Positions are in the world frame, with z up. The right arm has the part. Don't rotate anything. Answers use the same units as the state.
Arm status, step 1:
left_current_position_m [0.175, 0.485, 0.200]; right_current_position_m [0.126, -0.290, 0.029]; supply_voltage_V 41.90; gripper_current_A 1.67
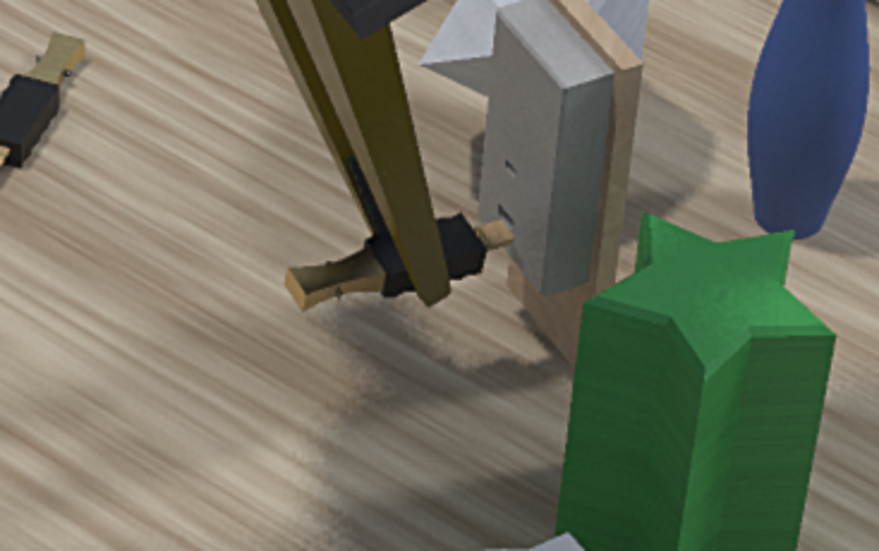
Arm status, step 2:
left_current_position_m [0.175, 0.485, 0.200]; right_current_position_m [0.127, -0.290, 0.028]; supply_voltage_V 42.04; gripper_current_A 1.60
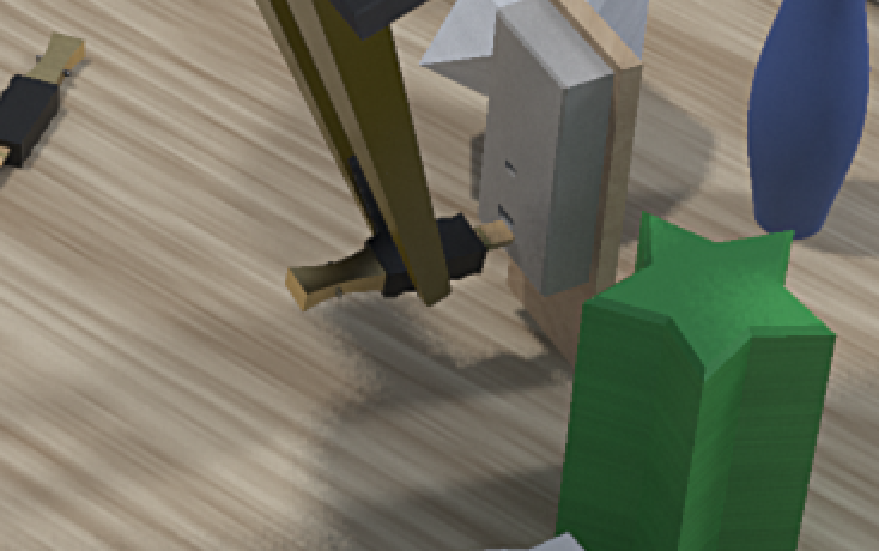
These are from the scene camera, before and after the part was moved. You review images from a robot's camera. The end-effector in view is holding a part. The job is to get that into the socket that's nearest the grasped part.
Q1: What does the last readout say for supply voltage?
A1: 42.04 V
